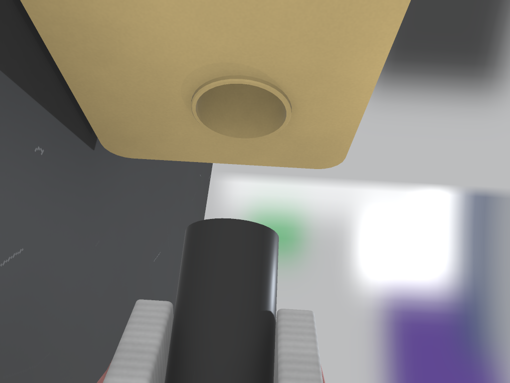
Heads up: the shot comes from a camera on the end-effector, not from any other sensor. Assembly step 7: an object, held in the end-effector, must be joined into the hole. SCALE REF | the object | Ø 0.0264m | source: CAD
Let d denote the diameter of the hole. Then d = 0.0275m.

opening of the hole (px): (241, 113)
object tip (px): (232, 236)
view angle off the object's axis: 70°
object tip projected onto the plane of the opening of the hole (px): (241, 128)
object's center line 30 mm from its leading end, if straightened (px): (222, 348)
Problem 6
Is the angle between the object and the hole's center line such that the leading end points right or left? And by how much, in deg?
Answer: 0°
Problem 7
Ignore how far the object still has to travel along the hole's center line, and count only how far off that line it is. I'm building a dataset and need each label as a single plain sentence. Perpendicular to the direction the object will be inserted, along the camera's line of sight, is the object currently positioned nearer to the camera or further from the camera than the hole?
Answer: It is positioned further from the camera.
